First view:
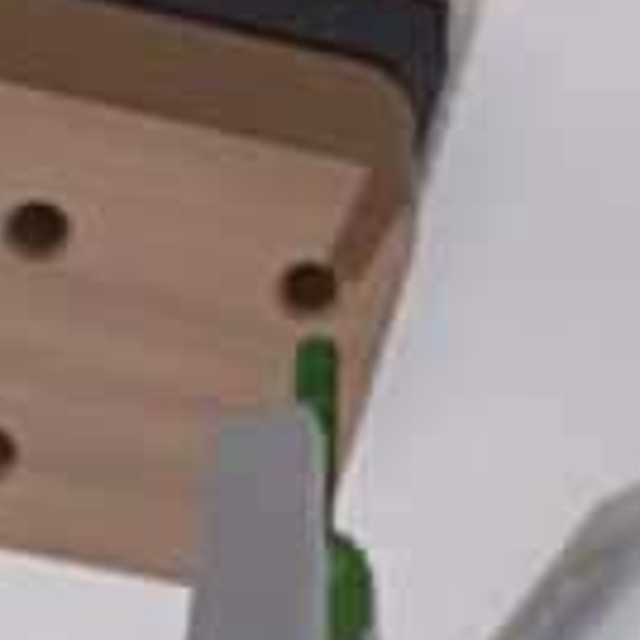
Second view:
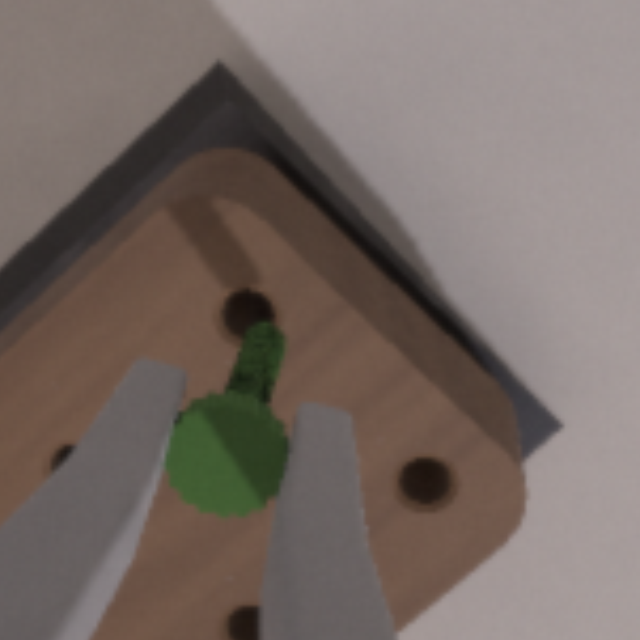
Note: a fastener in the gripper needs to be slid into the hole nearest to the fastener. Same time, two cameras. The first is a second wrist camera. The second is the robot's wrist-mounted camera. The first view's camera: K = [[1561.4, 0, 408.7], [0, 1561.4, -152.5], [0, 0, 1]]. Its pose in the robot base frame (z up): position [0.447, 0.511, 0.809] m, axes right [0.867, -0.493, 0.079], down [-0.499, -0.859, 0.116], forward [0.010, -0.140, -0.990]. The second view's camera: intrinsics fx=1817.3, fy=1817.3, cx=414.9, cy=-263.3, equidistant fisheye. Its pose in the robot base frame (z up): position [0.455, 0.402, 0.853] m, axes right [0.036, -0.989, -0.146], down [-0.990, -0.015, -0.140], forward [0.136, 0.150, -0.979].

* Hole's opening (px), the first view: (310, 291)
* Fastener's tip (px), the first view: (317, 353)
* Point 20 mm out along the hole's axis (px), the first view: (302, 412)
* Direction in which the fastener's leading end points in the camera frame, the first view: [-0.02, -0.28, 0.96]
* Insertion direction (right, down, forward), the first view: [-0.02, -0.32, 0.95]
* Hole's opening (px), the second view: (247, 316)
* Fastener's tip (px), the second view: (265, 342)
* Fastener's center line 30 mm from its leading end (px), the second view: (232, 439)
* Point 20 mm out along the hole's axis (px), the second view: (231, 376)
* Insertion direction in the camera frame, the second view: [0.00, -0.01, 1.00]
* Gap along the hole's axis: 7.4 mm
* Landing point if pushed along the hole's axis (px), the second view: (270, 321)
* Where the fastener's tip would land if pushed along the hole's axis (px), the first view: (319, 311)
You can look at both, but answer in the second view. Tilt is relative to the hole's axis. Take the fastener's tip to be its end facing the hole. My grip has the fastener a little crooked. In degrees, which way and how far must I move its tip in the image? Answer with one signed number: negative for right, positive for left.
2°
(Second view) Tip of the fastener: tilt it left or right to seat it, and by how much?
Left by 2°
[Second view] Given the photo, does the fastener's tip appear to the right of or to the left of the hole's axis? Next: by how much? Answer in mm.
Right, 2.8 mm
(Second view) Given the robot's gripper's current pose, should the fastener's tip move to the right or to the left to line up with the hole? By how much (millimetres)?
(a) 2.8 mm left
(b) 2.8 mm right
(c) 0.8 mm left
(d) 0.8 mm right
a
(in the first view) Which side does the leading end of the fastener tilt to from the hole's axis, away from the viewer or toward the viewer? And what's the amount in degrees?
Away, 2°
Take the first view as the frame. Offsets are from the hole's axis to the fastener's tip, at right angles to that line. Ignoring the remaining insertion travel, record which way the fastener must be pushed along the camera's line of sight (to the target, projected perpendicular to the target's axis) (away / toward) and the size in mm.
Toward, 2.5 mm
